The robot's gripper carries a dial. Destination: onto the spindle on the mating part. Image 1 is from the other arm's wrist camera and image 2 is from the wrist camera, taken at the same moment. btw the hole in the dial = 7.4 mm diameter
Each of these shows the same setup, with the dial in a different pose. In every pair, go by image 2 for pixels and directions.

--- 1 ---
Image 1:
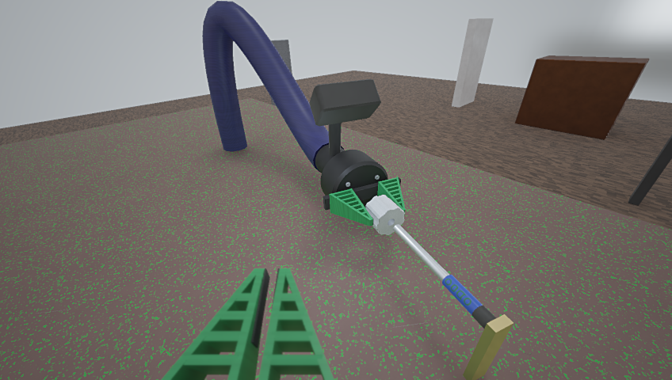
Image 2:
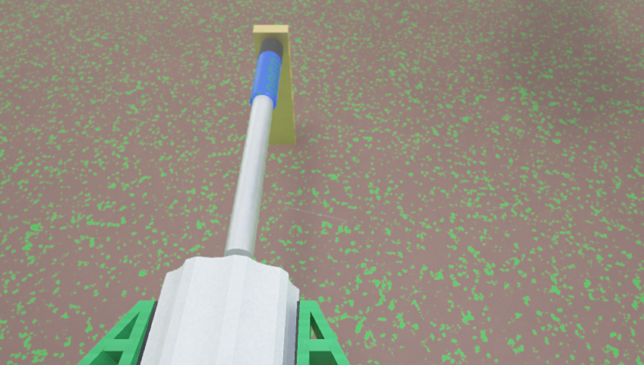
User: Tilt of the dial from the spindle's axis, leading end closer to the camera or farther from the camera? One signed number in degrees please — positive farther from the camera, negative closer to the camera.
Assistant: 0

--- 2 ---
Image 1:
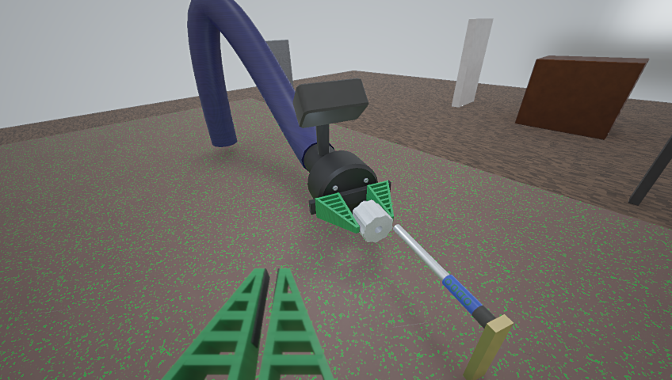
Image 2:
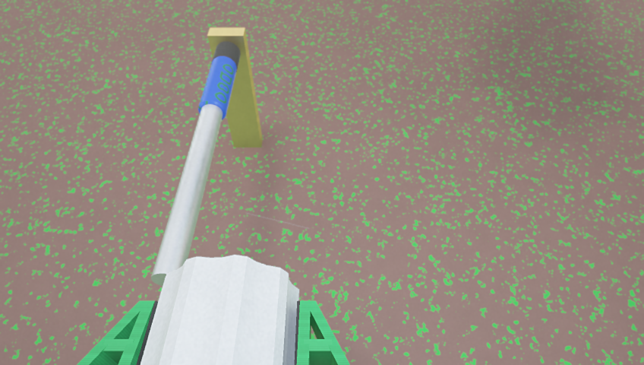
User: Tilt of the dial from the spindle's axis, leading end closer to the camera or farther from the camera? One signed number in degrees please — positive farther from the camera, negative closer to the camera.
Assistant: 2
